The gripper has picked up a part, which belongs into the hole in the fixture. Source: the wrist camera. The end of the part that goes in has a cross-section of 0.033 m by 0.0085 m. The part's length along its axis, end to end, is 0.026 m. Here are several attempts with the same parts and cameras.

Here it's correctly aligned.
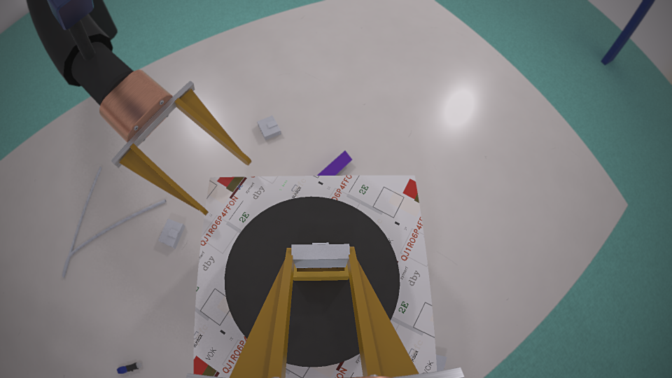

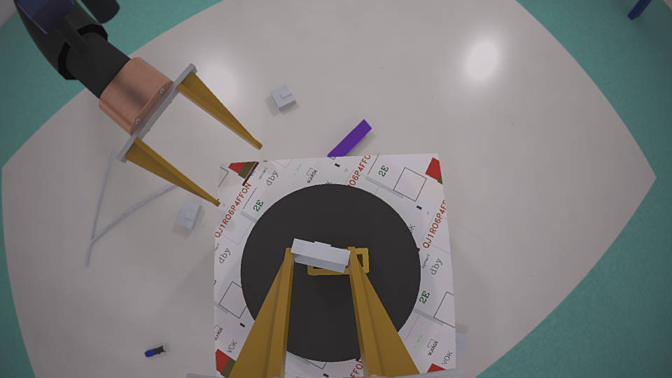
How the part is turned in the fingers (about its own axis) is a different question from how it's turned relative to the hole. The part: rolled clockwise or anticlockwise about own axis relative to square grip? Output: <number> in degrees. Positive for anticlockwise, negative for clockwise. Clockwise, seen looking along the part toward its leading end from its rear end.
-14
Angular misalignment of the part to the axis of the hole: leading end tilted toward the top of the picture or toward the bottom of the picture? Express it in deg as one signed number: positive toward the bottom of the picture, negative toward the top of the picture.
9
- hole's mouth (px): [337, 261]
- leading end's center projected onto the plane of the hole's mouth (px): [320, 261]

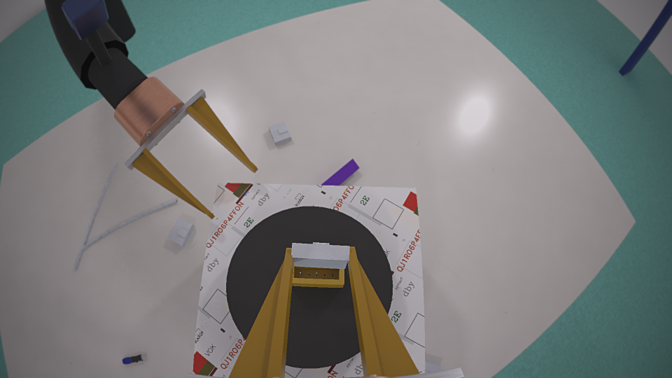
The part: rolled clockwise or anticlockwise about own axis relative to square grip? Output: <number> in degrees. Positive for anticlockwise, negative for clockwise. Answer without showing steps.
-4
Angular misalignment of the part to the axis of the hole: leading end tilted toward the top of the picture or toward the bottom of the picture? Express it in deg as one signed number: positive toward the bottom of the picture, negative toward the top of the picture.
0
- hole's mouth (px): [316, 272]
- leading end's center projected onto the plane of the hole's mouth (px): [321, 269]

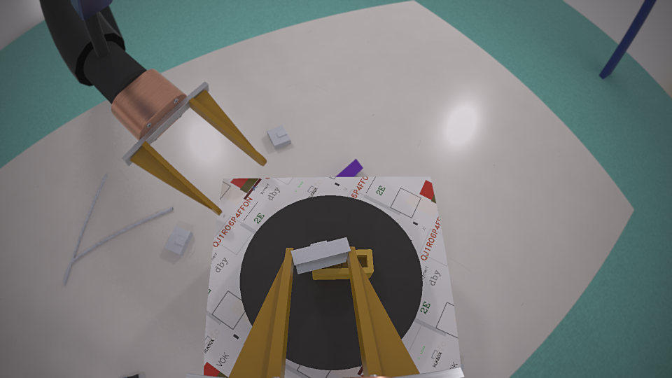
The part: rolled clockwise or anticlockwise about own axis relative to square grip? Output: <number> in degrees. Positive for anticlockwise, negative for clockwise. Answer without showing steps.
14
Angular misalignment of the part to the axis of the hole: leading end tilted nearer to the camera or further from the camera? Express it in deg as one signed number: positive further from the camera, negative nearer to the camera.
2
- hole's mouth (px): [342, 261]
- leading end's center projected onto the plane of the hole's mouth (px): [320, 262]

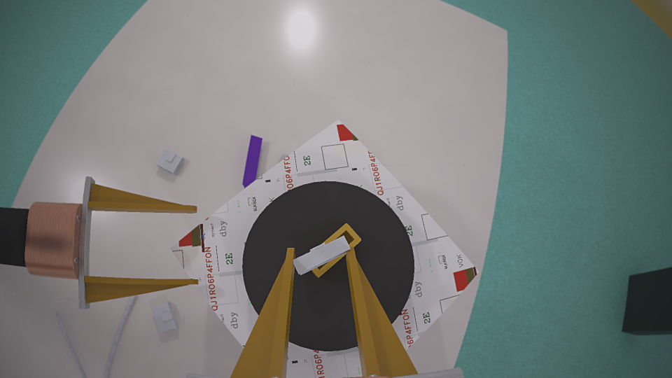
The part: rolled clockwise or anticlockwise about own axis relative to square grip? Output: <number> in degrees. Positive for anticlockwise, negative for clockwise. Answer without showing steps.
25
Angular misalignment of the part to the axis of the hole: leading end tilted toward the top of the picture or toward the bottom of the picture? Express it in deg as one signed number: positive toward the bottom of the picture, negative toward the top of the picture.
0
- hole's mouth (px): [332, 249]
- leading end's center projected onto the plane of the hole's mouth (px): [319, 260]

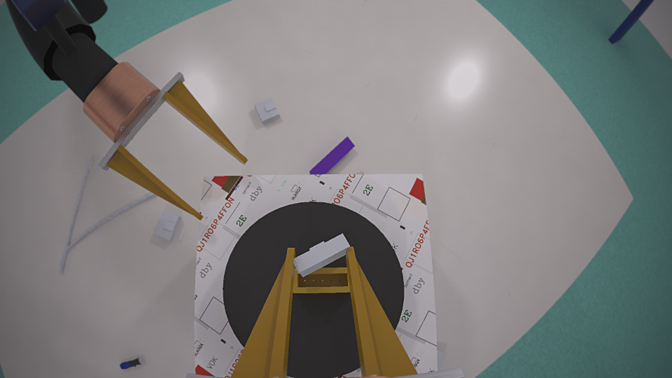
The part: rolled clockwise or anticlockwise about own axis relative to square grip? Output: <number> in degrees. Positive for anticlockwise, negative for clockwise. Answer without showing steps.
27
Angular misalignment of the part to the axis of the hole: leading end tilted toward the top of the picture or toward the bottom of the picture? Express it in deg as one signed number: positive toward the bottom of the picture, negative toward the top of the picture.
3
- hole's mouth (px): [322, 280]
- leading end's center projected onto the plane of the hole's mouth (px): [321, 260]
